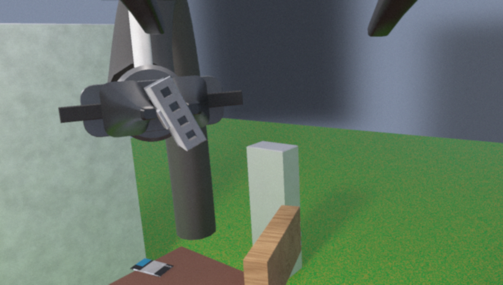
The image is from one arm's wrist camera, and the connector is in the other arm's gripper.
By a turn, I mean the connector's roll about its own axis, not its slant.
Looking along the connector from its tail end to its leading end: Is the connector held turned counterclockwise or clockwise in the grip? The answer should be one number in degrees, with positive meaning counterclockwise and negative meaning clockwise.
-24
